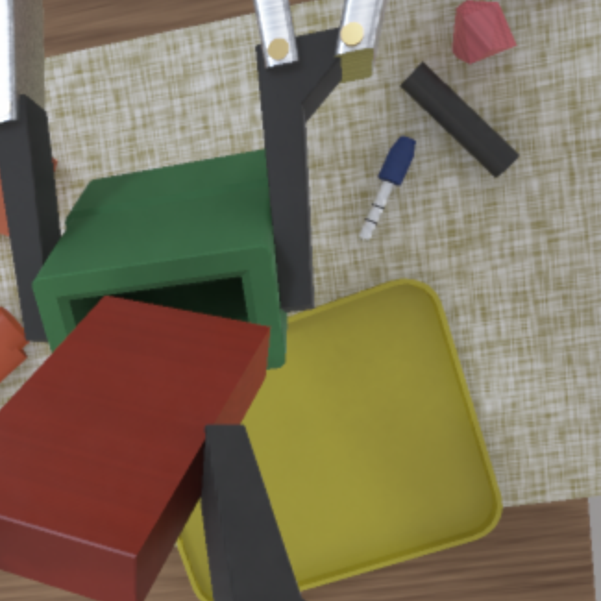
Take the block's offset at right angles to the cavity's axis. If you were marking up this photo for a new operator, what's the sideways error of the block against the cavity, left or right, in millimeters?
Right, 6 mm
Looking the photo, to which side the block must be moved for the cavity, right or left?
Left
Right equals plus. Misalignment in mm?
6 mm
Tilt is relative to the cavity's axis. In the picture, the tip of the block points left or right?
right
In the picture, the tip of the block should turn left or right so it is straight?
left
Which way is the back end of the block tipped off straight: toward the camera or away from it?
The back end is tipped away from the camera.
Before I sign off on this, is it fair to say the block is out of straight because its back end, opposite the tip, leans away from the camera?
Yes
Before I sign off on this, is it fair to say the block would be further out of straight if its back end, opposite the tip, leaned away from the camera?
Yes
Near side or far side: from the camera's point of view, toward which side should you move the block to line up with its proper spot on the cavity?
Far side
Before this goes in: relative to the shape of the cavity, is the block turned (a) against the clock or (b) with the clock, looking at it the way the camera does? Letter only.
b
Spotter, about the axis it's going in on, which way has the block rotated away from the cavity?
Clockwise
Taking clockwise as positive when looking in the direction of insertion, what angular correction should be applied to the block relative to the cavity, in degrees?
-13°
